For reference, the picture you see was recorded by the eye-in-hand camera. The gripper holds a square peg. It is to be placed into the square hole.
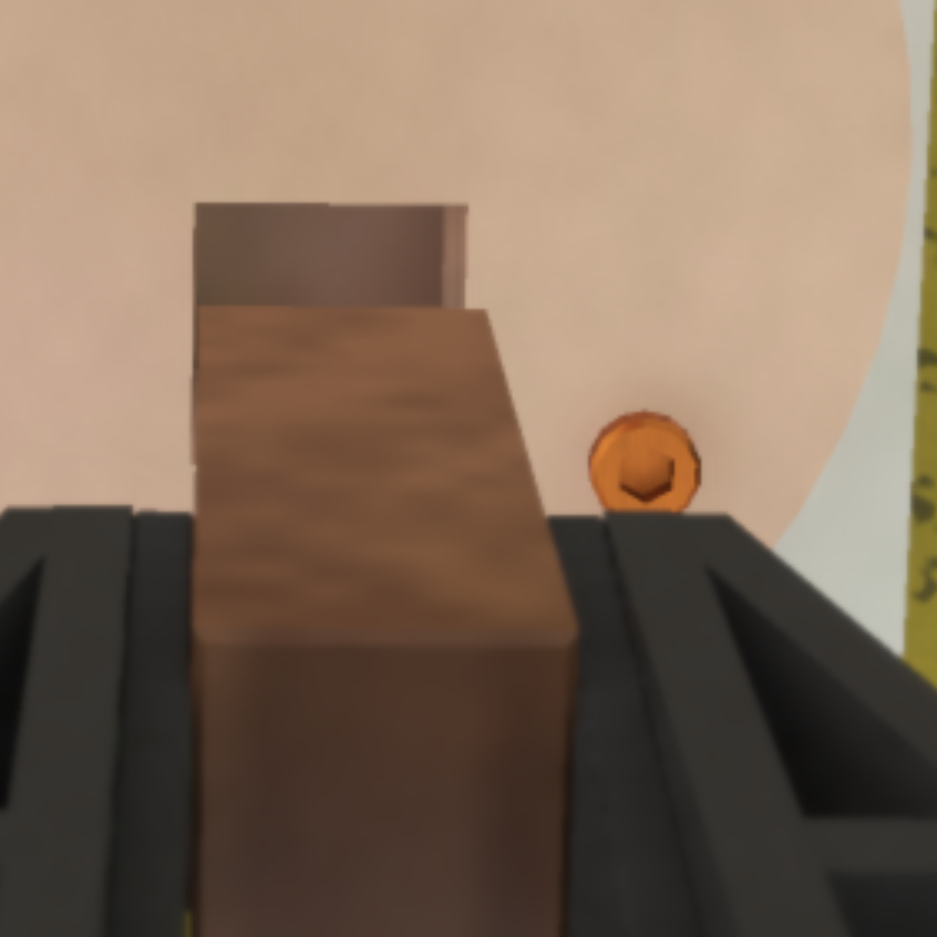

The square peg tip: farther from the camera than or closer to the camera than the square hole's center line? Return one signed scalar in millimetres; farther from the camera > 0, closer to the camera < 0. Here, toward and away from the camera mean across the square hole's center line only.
0.2
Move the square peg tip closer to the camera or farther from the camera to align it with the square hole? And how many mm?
Closer, 0.2 mm
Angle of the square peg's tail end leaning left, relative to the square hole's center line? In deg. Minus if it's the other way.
0
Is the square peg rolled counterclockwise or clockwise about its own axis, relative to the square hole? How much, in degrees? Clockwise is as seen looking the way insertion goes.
0°
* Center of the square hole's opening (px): [328, 336]
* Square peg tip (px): [339, 442]
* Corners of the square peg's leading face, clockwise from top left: [198, 303], [485, 306], [478, 580], [195, 577]
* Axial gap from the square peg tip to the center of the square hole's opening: 15.9 mm
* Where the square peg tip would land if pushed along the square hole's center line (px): [328, 341]
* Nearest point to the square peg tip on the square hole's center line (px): [339, 437]
